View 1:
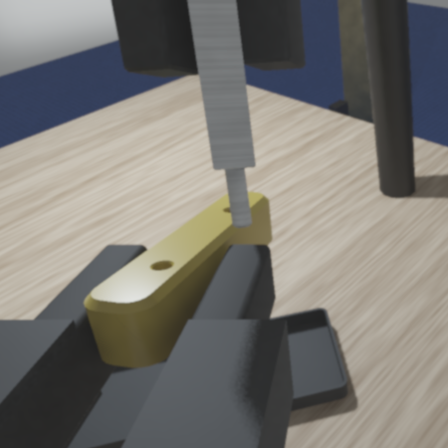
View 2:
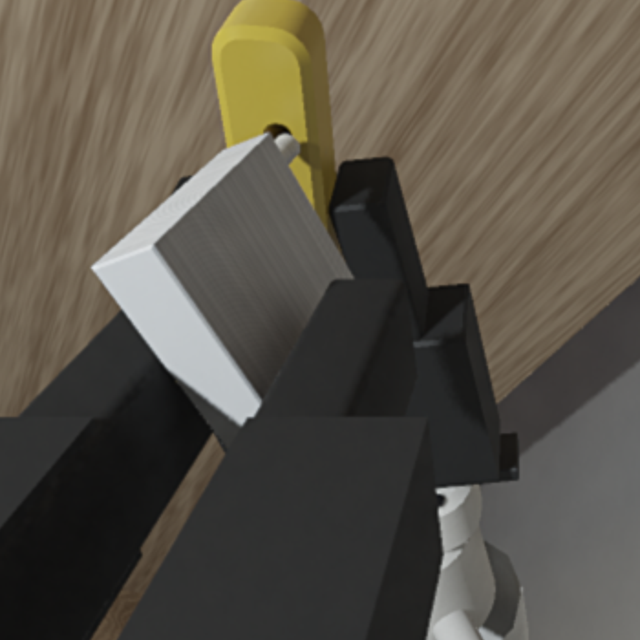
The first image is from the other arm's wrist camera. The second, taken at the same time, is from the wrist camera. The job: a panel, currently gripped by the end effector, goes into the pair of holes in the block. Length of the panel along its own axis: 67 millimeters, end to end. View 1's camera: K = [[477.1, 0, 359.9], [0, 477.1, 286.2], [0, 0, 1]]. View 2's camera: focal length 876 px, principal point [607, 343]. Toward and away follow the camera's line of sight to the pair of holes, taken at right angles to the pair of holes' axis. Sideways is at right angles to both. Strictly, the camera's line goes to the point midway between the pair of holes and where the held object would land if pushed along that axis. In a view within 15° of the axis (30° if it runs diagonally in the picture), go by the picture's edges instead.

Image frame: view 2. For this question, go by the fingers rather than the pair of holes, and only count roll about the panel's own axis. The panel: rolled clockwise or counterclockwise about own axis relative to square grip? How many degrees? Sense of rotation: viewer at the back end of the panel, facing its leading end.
Counterclockwise, 21°
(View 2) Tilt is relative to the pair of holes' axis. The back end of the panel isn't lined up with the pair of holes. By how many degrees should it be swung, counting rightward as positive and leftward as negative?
+8°
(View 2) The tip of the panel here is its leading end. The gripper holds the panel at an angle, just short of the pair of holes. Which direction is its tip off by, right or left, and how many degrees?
Right, 8 degrees
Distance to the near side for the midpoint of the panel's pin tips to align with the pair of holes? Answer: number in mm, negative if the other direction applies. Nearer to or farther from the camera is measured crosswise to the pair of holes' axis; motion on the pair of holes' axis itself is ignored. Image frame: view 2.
-6.4
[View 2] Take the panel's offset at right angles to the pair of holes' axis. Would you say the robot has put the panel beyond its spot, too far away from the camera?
No
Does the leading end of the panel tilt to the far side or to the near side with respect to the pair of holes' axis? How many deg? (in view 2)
Far side, 7°
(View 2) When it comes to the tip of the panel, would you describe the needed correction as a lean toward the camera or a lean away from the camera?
Toward
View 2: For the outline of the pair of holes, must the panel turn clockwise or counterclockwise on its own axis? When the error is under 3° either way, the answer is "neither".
Clockwise
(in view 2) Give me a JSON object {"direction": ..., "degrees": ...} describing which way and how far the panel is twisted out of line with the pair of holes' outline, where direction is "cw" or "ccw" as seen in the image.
{"direction": "ccw", "degrees": 27}
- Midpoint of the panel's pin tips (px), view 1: [239, 212]
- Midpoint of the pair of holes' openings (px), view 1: [201, 233]
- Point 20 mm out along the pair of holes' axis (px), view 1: [190, 170]
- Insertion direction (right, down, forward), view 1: [-0.01, 0.87, 0.49]
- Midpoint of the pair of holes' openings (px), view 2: [290, 227]
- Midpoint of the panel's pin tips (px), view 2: [342, 239]
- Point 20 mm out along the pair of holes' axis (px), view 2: [272, 280]
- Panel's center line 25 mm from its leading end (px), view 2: [310, 291]
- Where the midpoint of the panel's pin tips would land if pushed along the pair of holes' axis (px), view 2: [346, 221]
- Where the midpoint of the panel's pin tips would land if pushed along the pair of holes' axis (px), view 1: [242, 234]
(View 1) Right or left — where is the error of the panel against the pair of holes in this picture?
Right
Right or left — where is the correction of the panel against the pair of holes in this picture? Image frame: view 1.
Left
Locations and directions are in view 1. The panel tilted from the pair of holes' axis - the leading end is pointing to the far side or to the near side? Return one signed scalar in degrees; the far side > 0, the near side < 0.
-10
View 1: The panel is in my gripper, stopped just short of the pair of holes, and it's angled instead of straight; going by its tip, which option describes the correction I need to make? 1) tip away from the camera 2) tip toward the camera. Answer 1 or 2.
1
